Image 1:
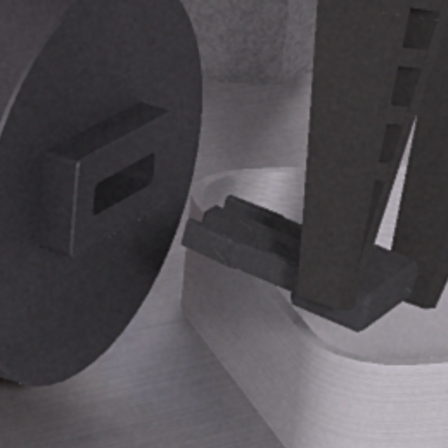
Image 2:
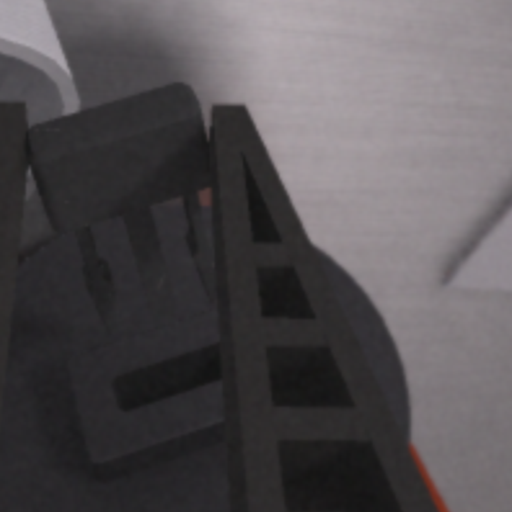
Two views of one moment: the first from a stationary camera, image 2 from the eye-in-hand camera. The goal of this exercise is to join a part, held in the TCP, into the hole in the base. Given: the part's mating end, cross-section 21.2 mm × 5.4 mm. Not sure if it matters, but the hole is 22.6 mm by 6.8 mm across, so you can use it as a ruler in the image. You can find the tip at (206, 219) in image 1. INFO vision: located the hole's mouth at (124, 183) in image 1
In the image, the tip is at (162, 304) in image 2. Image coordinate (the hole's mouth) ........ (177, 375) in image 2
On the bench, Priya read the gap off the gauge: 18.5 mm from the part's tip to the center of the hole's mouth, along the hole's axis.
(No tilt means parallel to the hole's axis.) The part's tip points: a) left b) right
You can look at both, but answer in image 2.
b

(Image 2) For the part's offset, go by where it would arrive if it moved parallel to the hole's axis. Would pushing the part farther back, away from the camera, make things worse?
Yes

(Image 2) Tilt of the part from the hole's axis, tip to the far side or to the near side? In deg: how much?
7° to the near side

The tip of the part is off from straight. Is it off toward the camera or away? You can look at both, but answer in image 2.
toward

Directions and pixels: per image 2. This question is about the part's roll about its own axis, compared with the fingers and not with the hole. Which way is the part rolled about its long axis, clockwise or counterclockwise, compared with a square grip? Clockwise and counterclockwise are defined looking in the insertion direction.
counterclockwise
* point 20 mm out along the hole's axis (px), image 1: (213, 211)
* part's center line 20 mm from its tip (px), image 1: (297, 258)
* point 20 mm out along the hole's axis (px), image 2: (166, 310)
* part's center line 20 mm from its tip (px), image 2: (138, 218)
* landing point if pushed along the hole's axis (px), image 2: (172, 364)
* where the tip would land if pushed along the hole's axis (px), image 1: (123, 193)
